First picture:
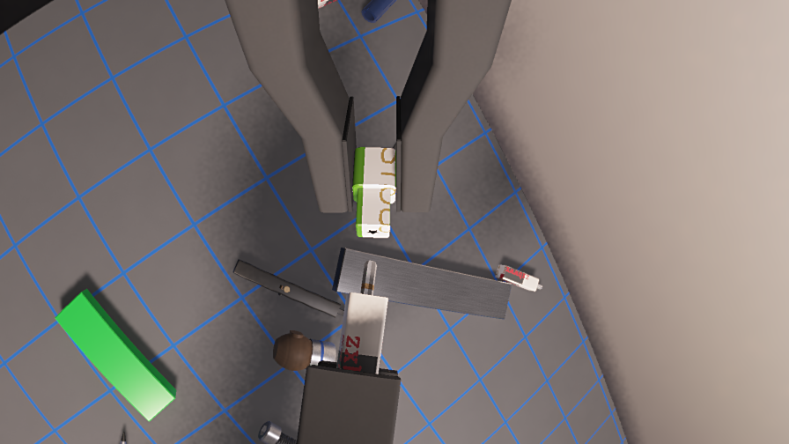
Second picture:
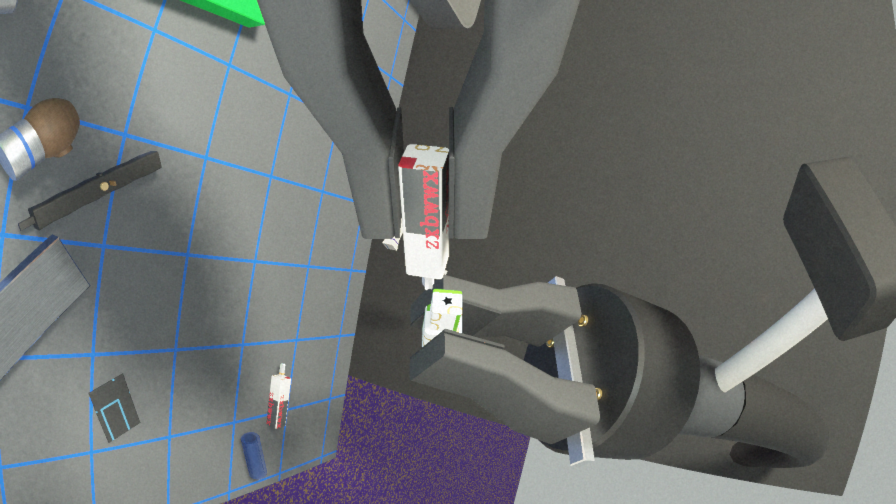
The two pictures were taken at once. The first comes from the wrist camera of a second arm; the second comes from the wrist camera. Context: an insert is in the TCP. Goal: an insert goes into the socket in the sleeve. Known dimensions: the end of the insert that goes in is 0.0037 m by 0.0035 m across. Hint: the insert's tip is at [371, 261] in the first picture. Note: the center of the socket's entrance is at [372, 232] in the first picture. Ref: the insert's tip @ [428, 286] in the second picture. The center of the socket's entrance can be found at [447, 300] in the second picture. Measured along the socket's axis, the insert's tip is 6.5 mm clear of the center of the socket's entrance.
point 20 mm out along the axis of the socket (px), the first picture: [370, 302]
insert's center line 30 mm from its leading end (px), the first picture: [357, 364]
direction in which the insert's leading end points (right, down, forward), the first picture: [0.12, -0.96, 0.25]
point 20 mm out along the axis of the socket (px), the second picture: [456, 262]
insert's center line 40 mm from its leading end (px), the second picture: [424, 183]
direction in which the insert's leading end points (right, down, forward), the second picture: [0.00, 0.72, 0.70]
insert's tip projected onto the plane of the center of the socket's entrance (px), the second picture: [426, 298]
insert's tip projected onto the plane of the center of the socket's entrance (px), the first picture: [372, 239]
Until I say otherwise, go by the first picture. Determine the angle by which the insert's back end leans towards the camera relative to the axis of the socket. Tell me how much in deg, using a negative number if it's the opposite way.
-7
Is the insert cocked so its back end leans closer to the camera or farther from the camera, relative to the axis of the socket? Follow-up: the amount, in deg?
farther, 7°
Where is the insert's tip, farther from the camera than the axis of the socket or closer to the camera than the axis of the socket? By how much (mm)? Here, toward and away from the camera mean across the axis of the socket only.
farther, 6.8 mm
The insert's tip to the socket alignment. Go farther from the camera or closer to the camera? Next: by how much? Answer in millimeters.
closer, 6.8 mm
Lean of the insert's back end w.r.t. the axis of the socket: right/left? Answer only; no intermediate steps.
left
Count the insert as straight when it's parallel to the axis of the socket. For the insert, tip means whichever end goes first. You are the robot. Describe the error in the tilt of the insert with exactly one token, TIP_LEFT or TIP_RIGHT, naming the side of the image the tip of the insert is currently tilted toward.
TIP_RIGHT
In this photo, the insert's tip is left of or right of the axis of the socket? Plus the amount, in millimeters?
left, 0.1 mm
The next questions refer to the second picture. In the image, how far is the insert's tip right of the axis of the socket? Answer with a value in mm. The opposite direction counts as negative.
-6.8
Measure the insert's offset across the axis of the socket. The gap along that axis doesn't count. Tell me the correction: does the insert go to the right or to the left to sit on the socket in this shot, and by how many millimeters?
To the right, 6.8 millimeters
